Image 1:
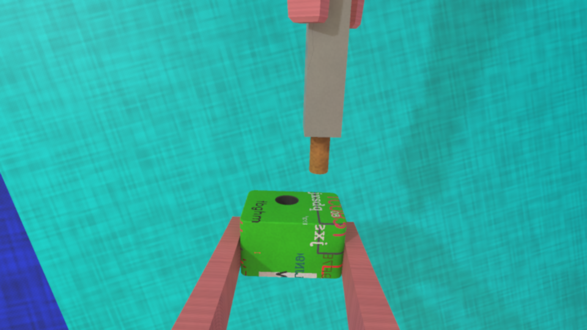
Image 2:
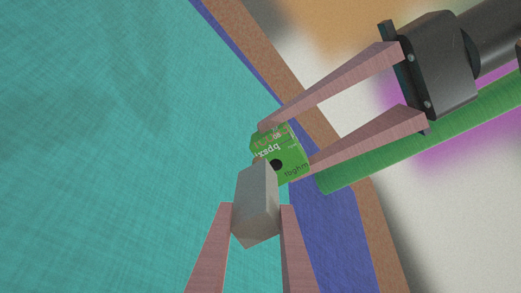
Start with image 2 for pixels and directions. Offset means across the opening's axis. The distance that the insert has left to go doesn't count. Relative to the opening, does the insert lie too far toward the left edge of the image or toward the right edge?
It lies too far toward the left edge.
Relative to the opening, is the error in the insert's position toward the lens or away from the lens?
Toward the lens
